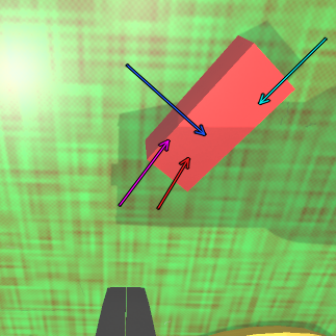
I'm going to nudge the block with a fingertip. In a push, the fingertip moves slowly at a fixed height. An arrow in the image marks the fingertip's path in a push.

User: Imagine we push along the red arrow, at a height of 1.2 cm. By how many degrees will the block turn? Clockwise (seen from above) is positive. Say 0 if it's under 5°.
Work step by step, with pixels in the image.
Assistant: The push goes from (158, 208) to (188, 158).
In the image, it goes mostly up.
The center of mass is at (211, 117).
The push's line passes through the center of mass.
Pushing up, through the center of mass, slides it with almost no turn.
Answer: 0
